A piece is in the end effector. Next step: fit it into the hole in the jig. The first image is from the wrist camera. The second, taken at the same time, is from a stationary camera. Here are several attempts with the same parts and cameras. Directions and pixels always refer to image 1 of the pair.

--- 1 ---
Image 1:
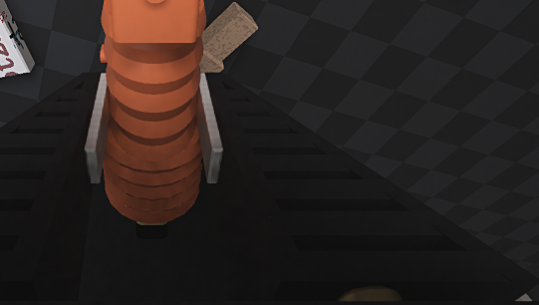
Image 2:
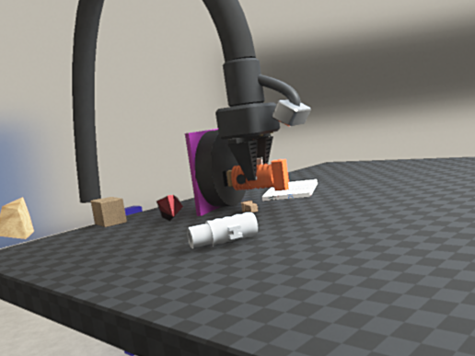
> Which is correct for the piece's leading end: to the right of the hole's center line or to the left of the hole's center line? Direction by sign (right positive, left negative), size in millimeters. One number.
0.0

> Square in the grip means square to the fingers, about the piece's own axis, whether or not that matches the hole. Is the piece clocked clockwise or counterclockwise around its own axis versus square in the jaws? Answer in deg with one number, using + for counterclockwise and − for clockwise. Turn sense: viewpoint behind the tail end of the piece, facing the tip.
0

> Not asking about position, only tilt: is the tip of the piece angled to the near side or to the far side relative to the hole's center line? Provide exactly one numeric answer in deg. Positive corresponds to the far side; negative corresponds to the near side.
0

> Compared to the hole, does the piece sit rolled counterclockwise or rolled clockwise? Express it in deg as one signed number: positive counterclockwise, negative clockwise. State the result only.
0
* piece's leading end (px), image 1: (152, 195)

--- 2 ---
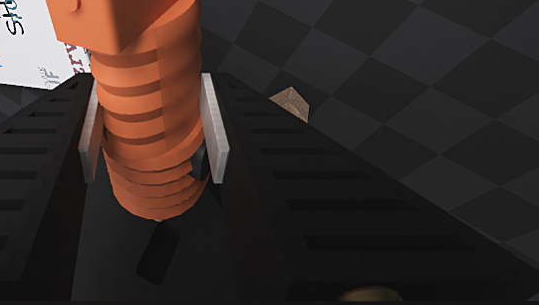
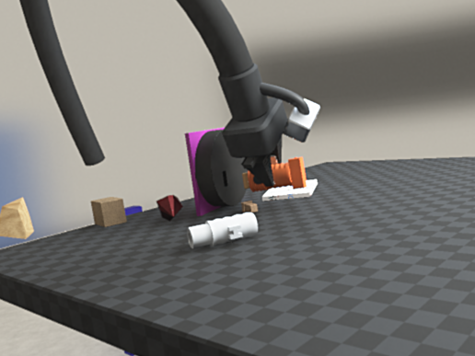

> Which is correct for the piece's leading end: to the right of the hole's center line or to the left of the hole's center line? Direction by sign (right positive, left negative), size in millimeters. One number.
0.8

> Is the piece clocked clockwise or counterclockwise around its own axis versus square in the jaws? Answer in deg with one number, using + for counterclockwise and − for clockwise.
-30

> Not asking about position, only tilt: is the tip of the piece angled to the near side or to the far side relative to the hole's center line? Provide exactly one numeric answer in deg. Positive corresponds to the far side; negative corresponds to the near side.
2

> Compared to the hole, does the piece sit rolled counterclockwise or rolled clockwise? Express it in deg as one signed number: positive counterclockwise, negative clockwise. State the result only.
-4
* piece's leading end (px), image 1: (164, 190)

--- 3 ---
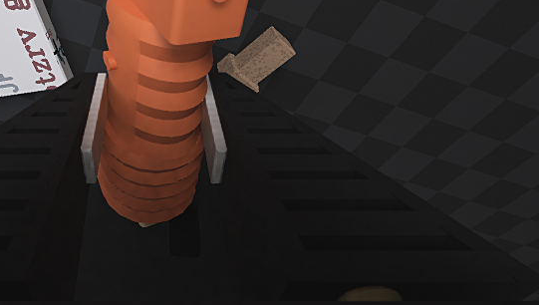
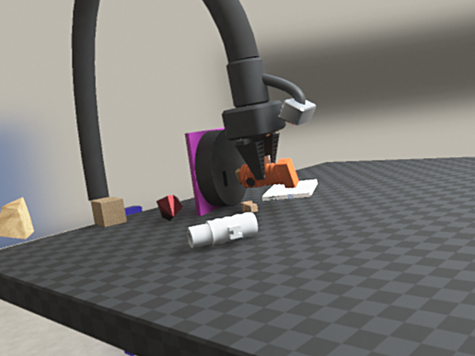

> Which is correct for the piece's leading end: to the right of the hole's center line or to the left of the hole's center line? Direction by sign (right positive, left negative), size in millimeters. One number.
-14.2

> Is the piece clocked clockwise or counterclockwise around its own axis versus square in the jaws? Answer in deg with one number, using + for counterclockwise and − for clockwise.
22

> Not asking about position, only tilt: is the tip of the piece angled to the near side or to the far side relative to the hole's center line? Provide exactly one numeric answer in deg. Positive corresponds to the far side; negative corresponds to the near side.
0

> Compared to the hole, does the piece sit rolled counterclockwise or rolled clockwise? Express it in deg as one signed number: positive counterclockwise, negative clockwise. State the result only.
26
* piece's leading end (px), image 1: (143, 195)

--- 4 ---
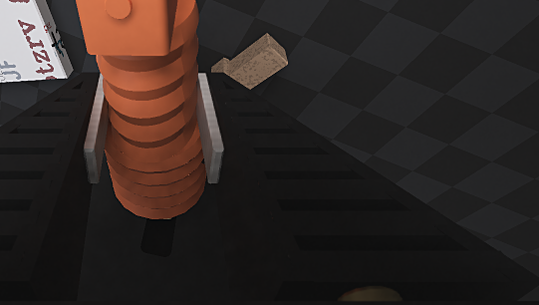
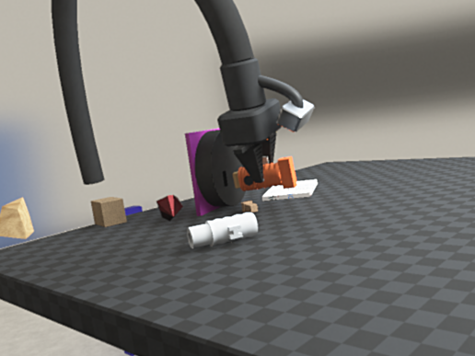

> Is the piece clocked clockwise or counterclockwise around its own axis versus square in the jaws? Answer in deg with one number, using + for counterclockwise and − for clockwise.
-8

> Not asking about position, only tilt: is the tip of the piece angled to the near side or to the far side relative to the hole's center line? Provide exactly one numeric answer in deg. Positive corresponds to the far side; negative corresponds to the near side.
3

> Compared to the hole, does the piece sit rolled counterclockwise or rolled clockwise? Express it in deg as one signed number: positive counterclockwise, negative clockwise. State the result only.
4
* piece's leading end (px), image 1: (161, 188)

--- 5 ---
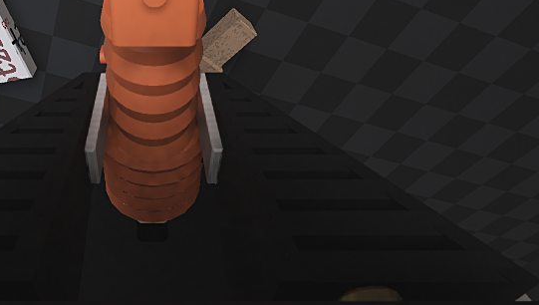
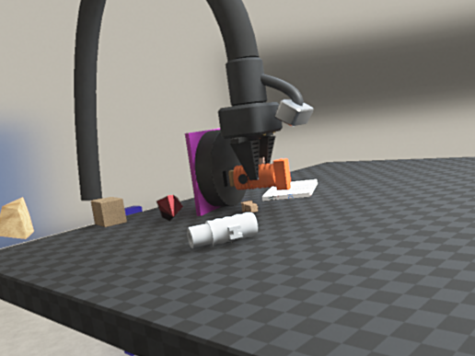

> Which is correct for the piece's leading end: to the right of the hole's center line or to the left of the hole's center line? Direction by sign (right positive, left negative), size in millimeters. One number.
0.0

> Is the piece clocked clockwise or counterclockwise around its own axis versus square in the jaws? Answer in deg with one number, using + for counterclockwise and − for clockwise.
0

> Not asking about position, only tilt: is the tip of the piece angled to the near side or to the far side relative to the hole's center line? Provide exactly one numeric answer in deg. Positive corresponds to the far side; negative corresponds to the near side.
0

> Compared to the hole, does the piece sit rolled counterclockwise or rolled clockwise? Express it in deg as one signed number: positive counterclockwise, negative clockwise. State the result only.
0
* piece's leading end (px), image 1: (152, 193)

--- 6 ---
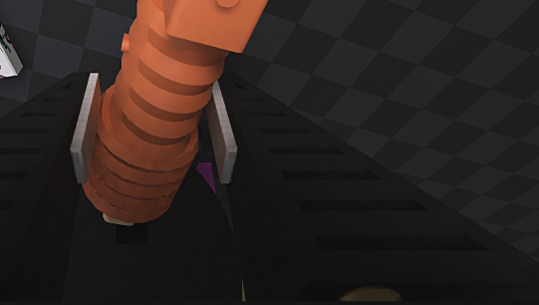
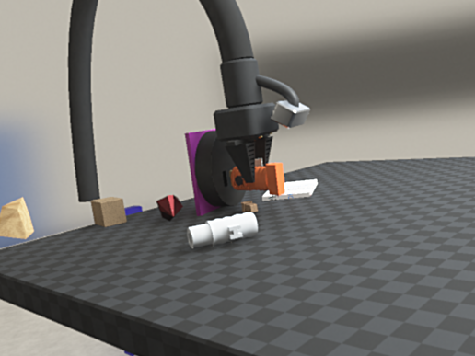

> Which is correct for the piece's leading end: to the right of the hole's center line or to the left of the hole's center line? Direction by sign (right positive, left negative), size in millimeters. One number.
-3.7

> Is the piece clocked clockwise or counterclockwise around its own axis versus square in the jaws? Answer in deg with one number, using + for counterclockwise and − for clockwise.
0

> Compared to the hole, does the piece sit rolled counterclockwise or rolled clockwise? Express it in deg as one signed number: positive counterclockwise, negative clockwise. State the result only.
1
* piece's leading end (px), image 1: (121, 194)
